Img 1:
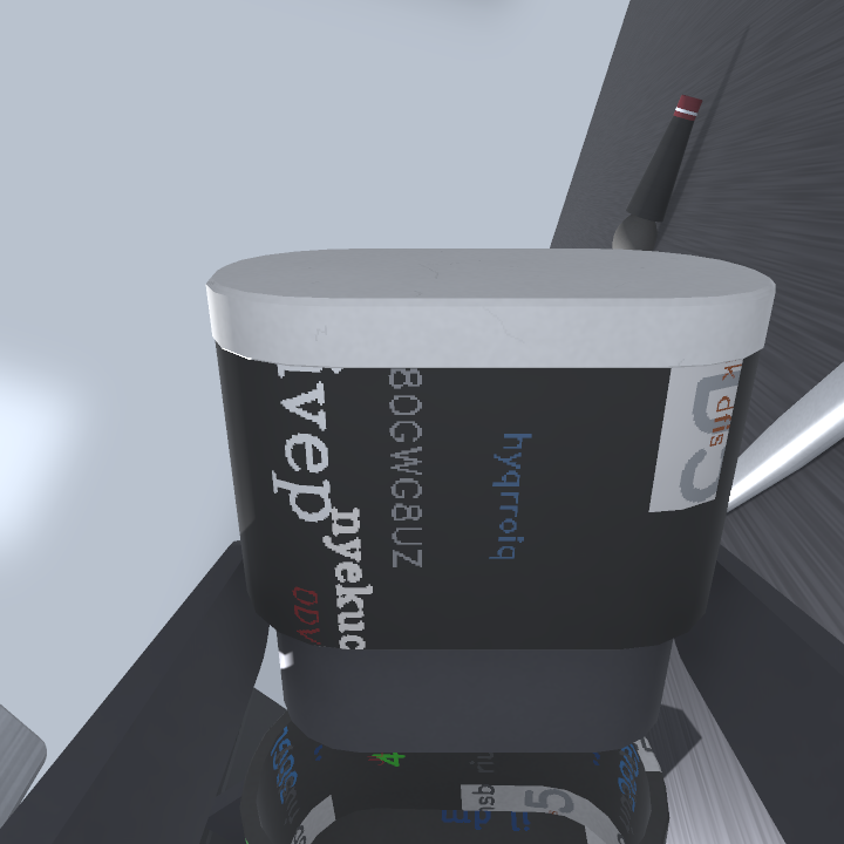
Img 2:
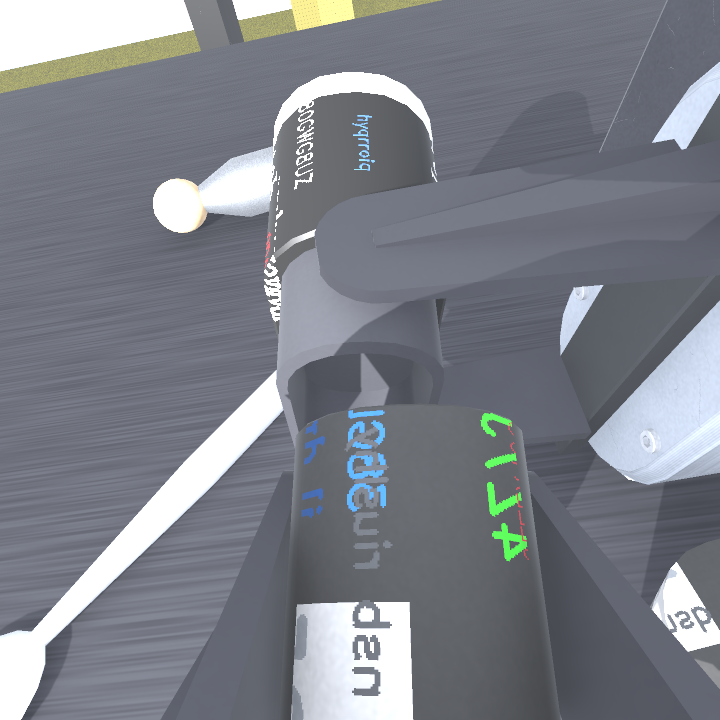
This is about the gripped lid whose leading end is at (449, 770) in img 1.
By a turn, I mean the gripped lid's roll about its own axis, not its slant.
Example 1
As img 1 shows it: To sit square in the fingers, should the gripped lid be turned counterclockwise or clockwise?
counterclockwise
